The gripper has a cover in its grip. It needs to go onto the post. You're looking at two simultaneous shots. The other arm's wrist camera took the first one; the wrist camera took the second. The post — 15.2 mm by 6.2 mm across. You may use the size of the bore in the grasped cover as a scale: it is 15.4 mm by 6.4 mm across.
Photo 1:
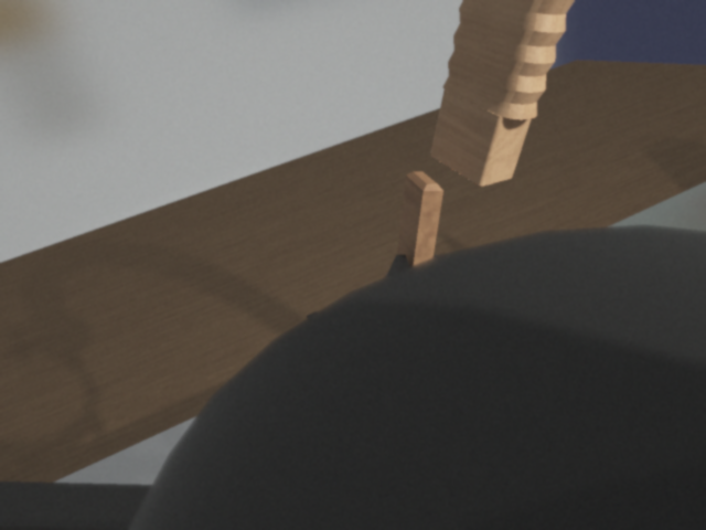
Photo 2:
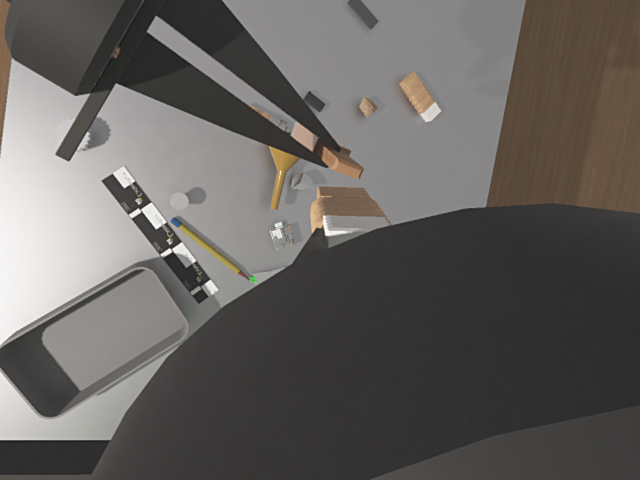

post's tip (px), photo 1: (424, 177)
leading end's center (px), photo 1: (469, 166)
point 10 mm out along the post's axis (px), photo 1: (429, 144)
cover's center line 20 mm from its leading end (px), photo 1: (486, 102)
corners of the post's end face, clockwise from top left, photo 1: (413, 171), (422, 171), (437, 183), (427, 184)
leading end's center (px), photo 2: (340, 201)
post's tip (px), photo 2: (348, 169)
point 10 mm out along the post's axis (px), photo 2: (354, 174)
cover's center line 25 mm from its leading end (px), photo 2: (345, 215)
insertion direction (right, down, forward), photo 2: [-0.19, -0.37, 0.91]
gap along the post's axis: 3 mm
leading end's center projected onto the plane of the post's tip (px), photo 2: (339, 199)
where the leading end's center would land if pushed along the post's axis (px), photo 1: (468, 175)
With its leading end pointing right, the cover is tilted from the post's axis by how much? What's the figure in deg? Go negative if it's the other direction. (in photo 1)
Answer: -4
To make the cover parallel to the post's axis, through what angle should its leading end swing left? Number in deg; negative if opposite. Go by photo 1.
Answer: -4
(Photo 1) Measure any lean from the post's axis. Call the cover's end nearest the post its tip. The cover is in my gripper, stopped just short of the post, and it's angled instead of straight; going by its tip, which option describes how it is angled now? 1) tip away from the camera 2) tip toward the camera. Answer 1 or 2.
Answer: 1
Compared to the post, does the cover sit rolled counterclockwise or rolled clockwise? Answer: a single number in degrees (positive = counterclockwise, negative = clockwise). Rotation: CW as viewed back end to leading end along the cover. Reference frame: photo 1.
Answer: +20
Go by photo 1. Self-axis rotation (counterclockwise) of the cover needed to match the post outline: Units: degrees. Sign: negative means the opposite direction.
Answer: -20
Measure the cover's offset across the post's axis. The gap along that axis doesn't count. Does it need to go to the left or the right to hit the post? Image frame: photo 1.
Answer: left
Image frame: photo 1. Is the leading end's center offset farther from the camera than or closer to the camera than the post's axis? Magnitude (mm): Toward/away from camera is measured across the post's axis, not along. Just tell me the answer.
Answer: 8 mm farther
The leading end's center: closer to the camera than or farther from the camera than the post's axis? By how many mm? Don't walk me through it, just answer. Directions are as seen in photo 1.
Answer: 8 mm farther
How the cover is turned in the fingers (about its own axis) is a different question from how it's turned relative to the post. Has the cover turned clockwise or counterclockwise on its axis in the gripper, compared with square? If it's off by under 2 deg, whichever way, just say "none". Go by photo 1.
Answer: none
